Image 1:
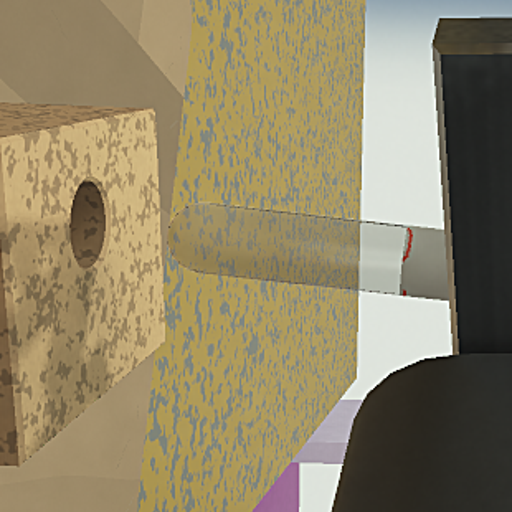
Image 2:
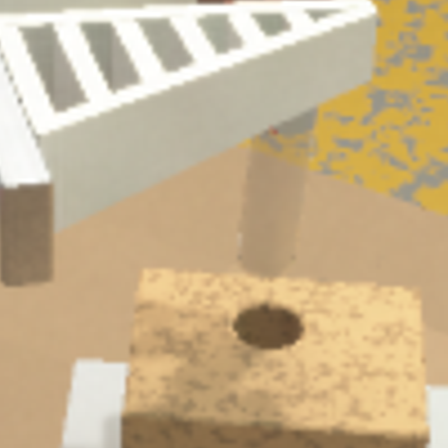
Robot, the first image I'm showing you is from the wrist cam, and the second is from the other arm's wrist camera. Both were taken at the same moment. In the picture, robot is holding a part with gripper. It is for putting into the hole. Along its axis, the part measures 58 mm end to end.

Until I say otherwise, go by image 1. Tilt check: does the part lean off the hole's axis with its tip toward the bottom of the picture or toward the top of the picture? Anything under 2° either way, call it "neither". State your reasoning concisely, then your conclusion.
Tip at x=169, y=233
30 mm back along its center line: x=411, y=261
If it were straight, that would be at x=411, y=242
The difference has a component of 18.6 px toward the bottom of the picture
At about 8.0 px/mm, that's 18.6 / 8.0 = 2.3 mm
Its rear end leans asin(2.3 / 30) = 4° that way, so its tip points toward the top of the picture
So: Up
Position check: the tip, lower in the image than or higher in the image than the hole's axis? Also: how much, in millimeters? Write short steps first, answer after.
Tip at x=169, y=233, hole at x=91, y=224
Gap along the axis ≈ 10.2 mm
Pushed straight in, it lands at x=86, y=230
Its miss has a component of 6.3 px toward the bottom of the picture
Scale that way ≈ 8.05 px/mm
Offset = 6.3 / 8.05 = 0.8 mm
So: Lower, 0.8 mm
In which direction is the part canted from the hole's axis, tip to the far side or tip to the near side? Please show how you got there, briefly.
If it were straight, the part would be seen about 71° from end-on
It's seen about 74° from end-on
Its rear end leans 74 - 71 = 3° to the far side, so its tip points to the near side
So: Near side
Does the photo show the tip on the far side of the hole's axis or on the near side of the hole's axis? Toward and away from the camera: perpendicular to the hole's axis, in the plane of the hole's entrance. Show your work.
Image 1: tip at x=169, y=233, hole at x=91, y=224
Image 2: tip at x=263, y=272, hole at x=268, y=324
Let g be the gap along the axis, d the offset away from image 1's camera, and s the offset downward in image 1
s ≈ 0.8 mm
In image 1 it looks 8.8 mm out along the axis: 0.92 g + 0.39 d = 8.8
In image 2 it looks -1.5 mm across the axis (right is positive): 0.99 d - 0.17 s = -1.5
Solving: g = 10.1 mm, d = -1.4 mm
So: Near side
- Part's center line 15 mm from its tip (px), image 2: x=274, y=194
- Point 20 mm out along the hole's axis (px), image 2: x=278, y=217
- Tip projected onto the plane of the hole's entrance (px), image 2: x=258, y=325
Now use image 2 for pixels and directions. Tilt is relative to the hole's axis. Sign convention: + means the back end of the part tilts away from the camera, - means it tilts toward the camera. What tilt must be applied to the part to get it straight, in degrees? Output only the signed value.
+5
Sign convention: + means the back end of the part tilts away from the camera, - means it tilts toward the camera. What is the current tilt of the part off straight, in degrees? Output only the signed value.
-5
